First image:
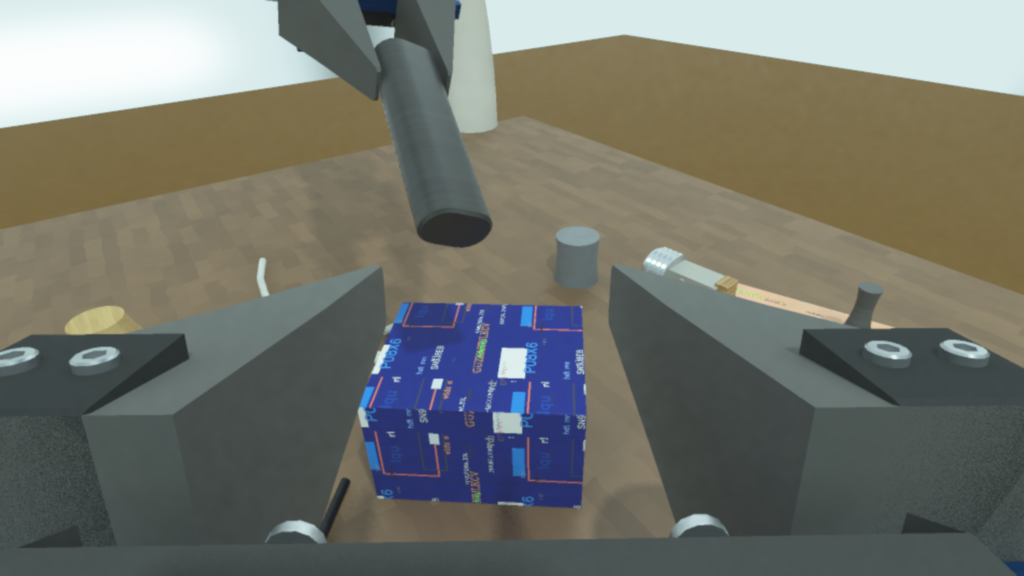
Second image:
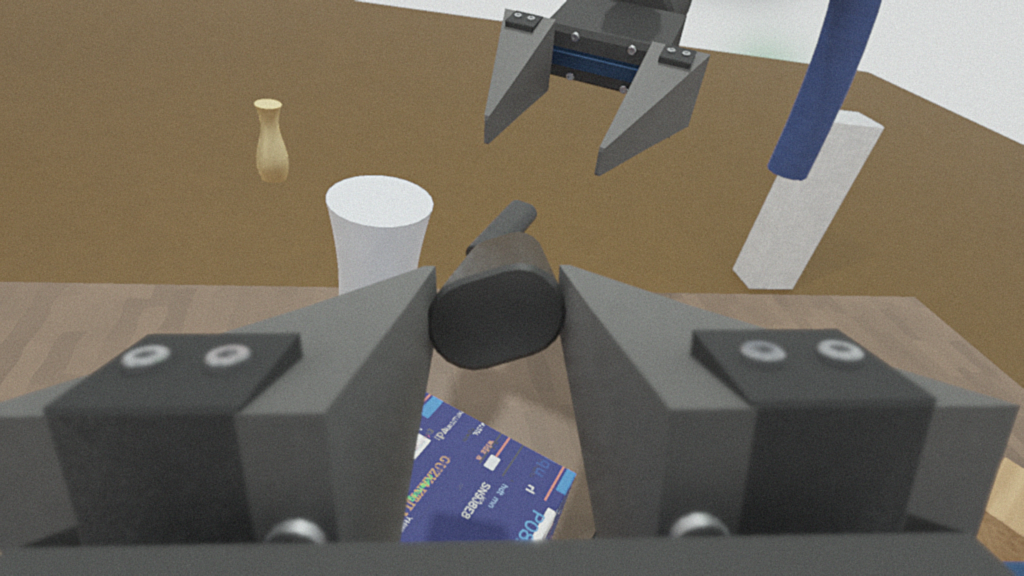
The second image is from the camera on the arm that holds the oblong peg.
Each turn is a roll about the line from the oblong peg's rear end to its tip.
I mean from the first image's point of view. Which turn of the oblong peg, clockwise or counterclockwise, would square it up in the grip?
Counterclockwise

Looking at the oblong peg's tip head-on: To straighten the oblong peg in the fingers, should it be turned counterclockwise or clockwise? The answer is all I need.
Counterclockwise

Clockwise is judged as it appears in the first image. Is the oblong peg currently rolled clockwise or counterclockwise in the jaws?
Clockwise

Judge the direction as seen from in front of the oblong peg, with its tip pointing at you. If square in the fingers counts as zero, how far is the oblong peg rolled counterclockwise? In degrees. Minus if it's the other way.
-17
